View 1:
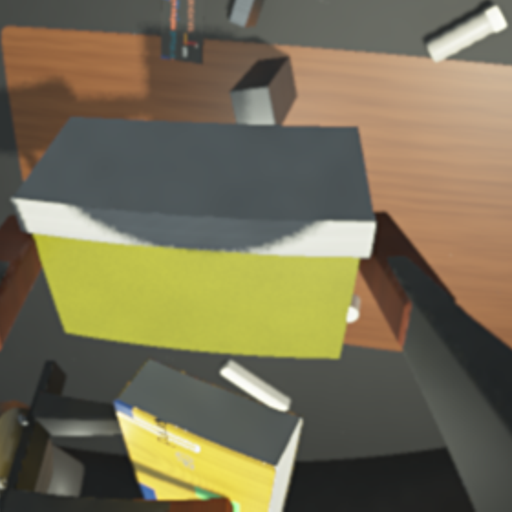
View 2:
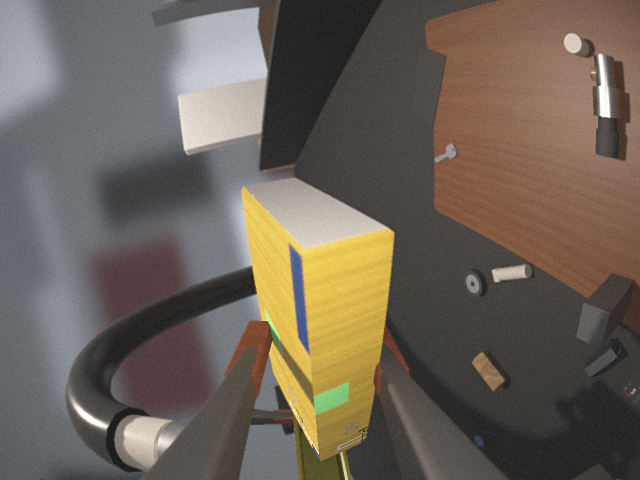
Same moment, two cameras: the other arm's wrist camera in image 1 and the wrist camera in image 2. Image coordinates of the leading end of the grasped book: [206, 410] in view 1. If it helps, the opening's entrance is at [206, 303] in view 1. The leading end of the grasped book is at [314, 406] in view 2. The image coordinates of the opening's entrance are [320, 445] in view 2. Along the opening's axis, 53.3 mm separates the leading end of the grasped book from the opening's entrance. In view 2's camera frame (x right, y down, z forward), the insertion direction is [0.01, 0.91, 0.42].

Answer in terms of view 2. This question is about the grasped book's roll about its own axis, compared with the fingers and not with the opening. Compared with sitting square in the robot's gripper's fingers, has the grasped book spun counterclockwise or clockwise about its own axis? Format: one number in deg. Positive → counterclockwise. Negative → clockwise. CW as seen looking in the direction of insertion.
24.3
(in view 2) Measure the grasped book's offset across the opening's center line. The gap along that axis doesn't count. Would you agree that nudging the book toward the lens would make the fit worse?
Yes
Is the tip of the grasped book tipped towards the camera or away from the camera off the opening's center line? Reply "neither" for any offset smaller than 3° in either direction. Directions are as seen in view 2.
neither
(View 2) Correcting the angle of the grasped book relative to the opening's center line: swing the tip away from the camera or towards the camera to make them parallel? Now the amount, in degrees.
0.7° towards
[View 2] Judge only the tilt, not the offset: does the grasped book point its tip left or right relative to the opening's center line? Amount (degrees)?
1.4° right
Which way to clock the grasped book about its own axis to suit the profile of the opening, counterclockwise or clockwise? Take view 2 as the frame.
clockwise
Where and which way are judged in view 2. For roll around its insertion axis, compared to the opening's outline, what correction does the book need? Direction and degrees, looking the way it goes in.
Clockwise 19.1°
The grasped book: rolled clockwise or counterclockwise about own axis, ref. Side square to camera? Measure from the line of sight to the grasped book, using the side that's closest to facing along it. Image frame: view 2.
counterclockwise
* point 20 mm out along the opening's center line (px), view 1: [210, 348]
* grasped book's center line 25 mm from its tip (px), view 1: [208, 443]
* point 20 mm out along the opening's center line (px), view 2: [319, 432]
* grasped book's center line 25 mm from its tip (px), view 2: [311, 375]
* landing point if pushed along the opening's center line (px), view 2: [316, 449]
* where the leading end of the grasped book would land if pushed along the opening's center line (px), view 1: [196, 309]
